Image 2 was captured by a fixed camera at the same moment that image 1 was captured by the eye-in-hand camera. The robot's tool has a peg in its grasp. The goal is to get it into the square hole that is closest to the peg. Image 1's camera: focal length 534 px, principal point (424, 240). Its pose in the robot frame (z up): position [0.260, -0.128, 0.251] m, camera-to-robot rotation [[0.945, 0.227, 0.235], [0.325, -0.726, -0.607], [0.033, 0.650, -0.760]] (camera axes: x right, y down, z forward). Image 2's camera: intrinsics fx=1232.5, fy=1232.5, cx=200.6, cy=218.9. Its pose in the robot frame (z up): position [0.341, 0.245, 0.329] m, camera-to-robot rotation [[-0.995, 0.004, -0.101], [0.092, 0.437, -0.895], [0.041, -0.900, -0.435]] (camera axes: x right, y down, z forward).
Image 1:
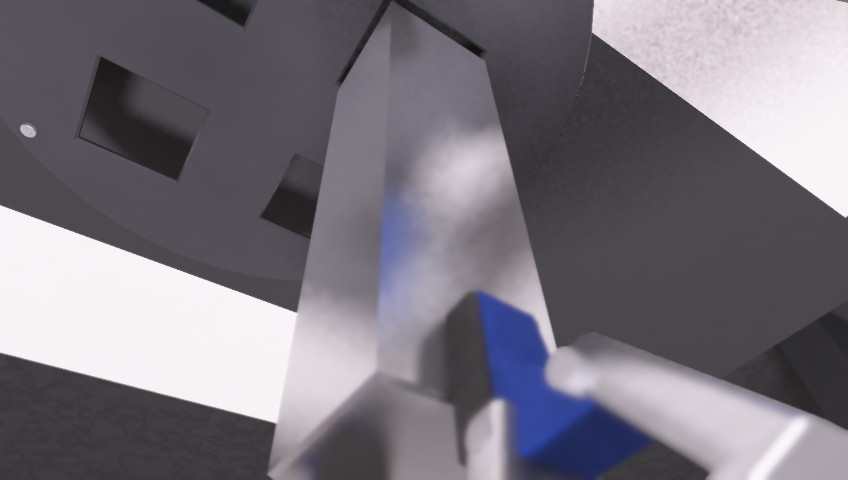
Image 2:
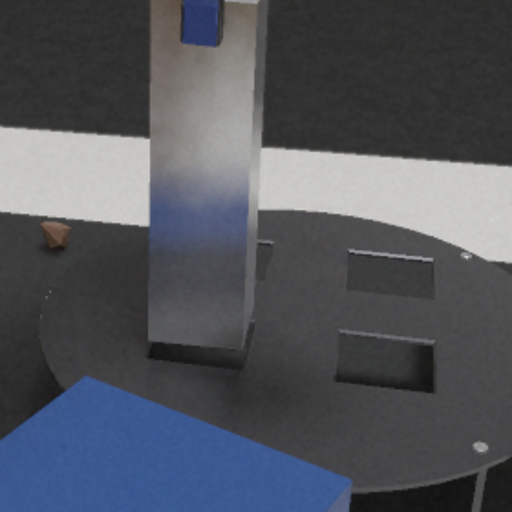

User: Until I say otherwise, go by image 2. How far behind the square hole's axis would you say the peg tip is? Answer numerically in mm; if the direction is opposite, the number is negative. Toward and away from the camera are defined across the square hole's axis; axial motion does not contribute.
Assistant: 0.2

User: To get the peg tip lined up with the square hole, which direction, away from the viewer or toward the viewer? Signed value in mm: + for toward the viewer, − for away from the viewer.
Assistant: 0.2

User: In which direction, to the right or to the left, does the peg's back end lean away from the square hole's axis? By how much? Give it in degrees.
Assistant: Left, 1.0°

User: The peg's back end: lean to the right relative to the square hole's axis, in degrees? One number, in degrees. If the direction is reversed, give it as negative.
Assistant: -1.0

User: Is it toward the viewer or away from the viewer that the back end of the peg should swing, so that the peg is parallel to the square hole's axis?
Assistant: Toward

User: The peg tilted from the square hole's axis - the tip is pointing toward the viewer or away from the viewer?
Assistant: Toward
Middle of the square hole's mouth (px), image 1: (410, 67)
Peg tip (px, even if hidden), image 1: (410, 75)
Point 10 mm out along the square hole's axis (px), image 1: (410, 78)
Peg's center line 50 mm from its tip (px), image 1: (411, 150)
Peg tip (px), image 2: (202, 325)
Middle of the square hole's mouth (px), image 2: (201, 338)
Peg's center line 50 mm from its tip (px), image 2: (205, 217)
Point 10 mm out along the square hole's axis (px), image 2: (202, 318)
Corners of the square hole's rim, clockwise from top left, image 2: (164, 310), (253, 320), (242, 369), (146, 357)
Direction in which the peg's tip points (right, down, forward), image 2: [-0.03, 0.92, 0.39]
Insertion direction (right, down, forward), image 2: [-0.04, 0.90, 0.43]
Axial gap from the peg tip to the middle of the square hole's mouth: 6.3 mm
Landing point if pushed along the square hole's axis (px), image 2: (201, 338)
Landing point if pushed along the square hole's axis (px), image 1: (409, 68)
